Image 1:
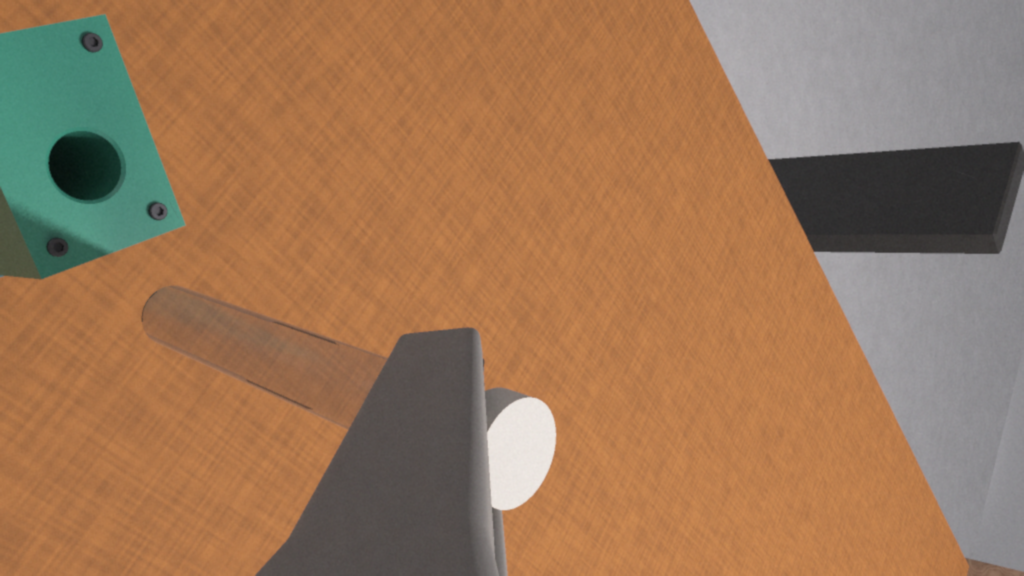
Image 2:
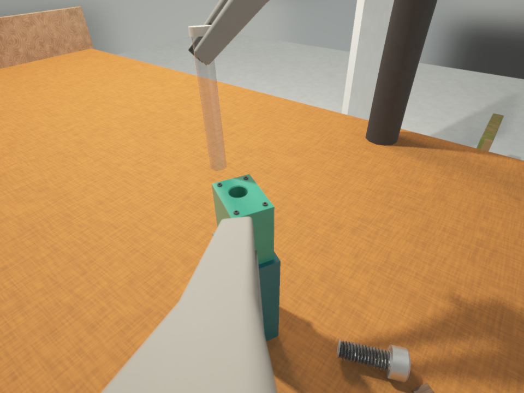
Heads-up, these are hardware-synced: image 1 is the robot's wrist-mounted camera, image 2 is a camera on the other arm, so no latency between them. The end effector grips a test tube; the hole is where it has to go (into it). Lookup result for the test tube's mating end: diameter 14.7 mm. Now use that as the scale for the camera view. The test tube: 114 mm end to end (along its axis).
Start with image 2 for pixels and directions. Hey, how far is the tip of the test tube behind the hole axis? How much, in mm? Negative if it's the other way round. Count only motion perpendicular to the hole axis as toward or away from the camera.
36.0
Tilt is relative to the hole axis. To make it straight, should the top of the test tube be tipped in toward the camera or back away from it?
It should be tipped 7.4 degrees in toward the camera.
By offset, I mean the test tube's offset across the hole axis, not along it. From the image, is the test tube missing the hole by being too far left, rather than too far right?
Yes
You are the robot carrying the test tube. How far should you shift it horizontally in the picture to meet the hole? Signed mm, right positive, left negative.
+14.8 mm
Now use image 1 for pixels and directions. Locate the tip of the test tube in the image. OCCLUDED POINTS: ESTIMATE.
[169, 314]
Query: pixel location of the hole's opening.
[87, 165]
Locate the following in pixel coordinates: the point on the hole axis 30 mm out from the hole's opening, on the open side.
[142, 156]
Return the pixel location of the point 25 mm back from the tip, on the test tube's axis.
[222, 335]
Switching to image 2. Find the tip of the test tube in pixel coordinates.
[218, 167]
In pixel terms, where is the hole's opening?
[238, 191]
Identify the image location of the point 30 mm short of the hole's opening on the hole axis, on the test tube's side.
[235, 160]
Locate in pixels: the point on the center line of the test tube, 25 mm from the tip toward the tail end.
[215, 141]
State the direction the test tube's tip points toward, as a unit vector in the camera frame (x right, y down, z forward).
[0.05, 0.86, 0.50]
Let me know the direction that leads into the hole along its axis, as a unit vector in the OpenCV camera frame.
[0.01, 0.79, 0.61]
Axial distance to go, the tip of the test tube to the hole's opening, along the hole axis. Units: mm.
2.3 mm
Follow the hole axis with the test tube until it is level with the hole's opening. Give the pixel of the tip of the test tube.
[218, 169]
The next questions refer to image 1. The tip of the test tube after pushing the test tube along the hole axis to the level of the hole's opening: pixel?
[165, 314]
